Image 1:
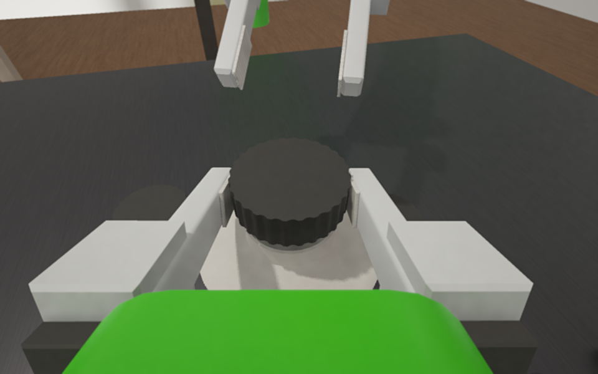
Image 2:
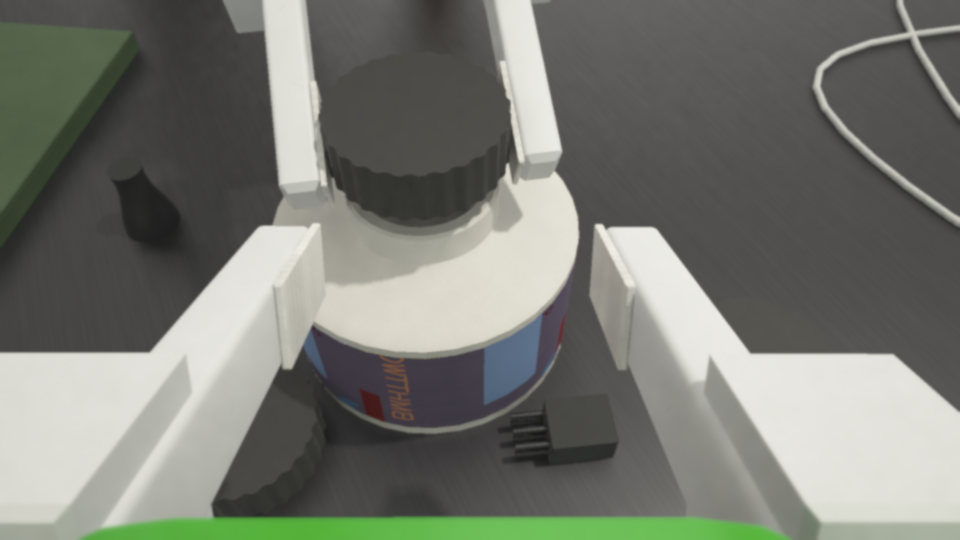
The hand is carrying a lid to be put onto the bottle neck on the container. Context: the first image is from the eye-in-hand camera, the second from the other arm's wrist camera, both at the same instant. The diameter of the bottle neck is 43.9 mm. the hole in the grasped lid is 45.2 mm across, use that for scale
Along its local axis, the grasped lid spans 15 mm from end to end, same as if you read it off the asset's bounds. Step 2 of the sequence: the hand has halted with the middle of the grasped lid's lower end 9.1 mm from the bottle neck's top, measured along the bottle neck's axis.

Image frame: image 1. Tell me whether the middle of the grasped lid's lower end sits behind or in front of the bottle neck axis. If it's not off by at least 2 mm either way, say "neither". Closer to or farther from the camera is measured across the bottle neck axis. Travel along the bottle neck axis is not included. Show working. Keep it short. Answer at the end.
Image 1: bottom at (290, 199), bottle neck at (290, 211)
Image 2: bottom at (419, 153), bottle neck at (421, 179)
Let g be the gap along the axis, d the offset away from image 1's camera, and s the offset to the right in image 1
s ≈ 0.0 mm
In image 1 it looks 5.5 mm out along the axis: 0.65 g + 0.76 d = 5.5
In image 2 it looks 7.0 mm out along the axis: 0.72 g - 0.7 d - 0.06 s = 7.0
Solving: g = 9.1 mm, d = -0.6 mm
Final answer: neither
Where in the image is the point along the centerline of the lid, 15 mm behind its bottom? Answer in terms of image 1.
(290, 173)
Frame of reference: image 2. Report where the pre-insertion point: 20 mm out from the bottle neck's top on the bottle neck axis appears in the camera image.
(416, 123)
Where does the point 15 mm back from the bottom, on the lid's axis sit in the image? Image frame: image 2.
(415, 109)
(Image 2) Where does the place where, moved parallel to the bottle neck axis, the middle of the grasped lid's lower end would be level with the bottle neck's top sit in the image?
(421, 177)
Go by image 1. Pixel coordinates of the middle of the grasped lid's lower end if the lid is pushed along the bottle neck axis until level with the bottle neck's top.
(290, 212)
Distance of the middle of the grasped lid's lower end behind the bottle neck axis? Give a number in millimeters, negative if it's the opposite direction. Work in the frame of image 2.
0.6
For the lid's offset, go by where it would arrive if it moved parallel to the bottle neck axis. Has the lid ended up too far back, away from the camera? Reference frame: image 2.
Yes
